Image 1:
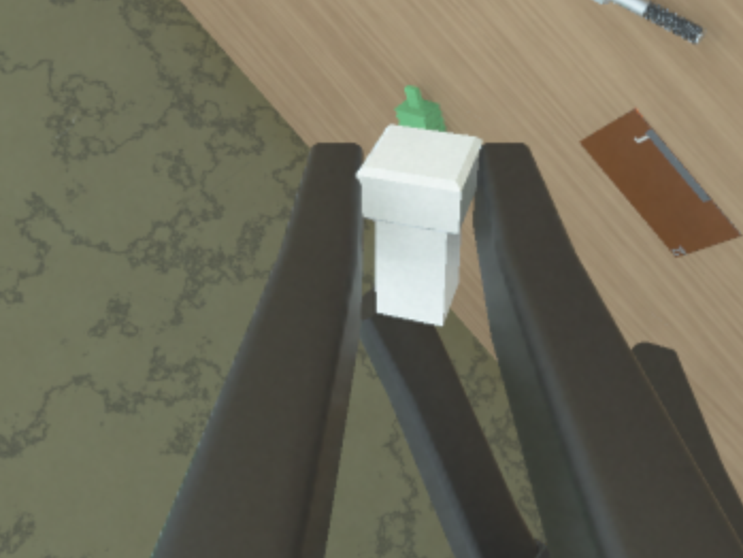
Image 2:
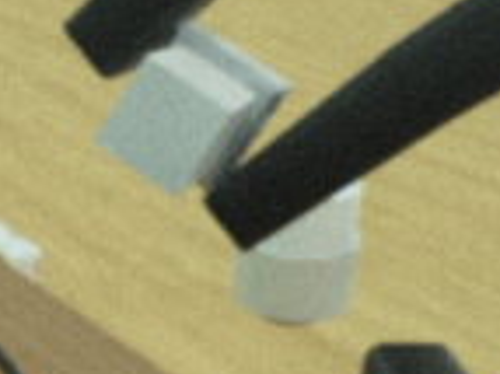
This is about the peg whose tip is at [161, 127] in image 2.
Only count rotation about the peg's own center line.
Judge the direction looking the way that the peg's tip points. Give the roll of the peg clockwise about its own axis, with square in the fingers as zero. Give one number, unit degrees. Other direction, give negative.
17.2
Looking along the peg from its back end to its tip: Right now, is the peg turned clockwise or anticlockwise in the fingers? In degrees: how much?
17.2° clockwise
